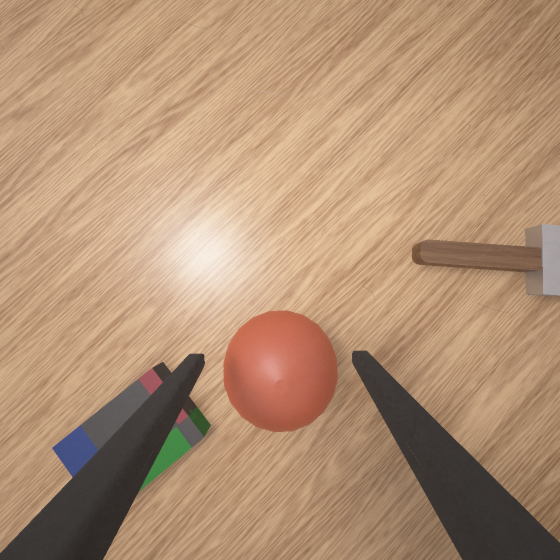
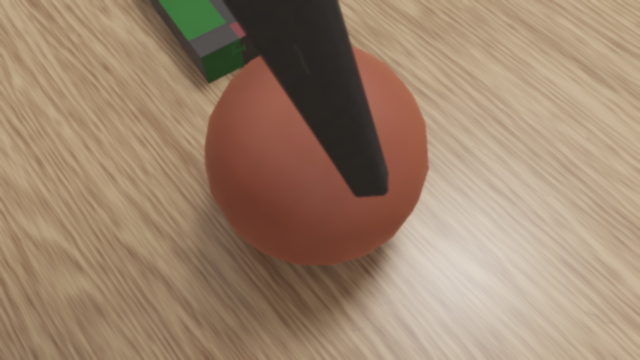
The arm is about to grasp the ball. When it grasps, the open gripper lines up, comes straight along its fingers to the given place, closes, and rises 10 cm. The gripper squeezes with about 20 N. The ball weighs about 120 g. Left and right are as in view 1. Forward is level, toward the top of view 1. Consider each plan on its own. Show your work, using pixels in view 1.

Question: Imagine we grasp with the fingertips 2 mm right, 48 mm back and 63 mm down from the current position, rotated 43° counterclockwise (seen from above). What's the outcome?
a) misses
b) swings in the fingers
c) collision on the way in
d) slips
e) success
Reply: Open fingertips: (245, 442) and (315, 372)
Their height above the table: 19 mm
Way in: a finger hits the ball at (331, 396).
Answer: c

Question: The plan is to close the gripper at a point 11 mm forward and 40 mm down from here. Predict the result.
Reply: Open fingertips: (223, 326) and (332, 324)
Their height above the table: 43 mm
Way in: clear.
The fingers overlap it by 26 mm from their tips.
They meet a corner or a slope.
That's too steep for friction to hold.
Answer: It slips out as the fingers close.

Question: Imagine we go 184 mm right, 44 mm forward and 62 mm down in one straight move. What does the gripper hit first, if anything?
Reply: Path of the gripper's tip: (278, 358) to (530, 275)
Height above the table: 83 mm to 21 mm
Nothing is in the way.
Answer: Nothing
